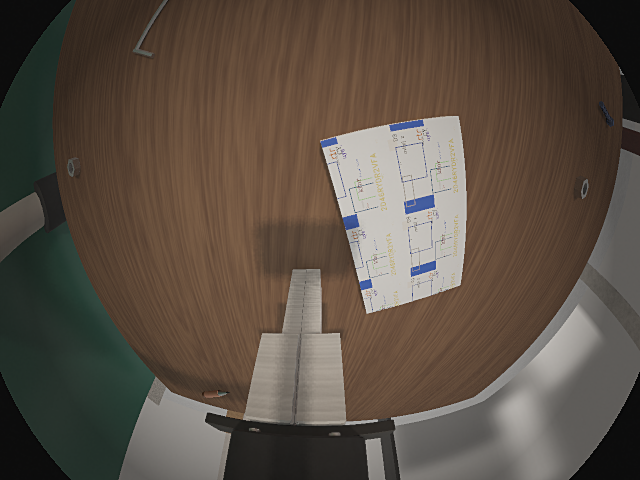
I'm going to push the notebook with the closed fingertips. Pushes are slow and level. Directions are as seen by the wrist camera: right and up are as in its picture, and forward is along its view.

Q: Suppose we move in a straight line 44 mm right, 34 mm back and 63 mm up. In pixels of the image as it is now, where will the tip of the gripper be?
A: (368, 197)

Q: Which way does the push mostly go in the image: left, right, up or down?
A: up

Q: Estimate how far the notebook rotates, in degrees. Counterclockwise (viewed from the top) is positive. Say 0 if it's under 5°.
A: -22
